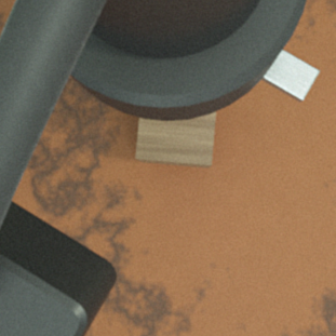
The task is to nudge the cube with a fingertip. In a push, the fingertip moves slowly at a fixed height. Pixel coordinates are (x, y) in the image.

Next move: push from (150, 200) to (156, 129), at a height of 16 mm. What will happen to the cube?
It slides, and turns clockwise by about 40° (seen from above).
